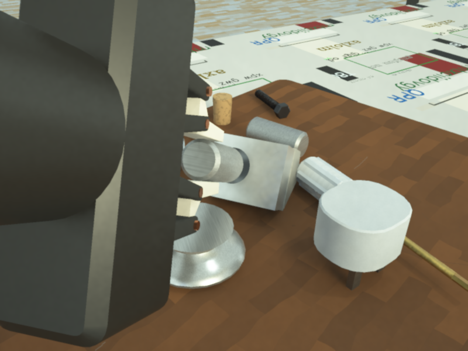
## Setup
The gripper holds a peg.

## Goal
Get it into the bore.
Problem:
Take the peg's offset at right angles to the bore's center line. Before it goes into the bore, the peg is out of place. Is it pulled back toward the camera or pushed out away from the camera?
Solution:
Pushed out

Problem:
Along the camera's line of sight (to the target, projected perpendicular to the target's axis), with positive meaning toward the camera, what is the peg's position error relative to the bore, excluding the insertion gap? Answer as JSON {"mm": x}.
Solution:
{"mm": -1.1}

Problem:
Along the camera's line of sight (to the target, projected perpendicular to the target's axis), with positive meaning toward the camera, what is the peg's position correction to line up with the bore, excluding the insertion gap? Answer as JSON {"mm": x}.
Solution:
{"mm": 1.1}
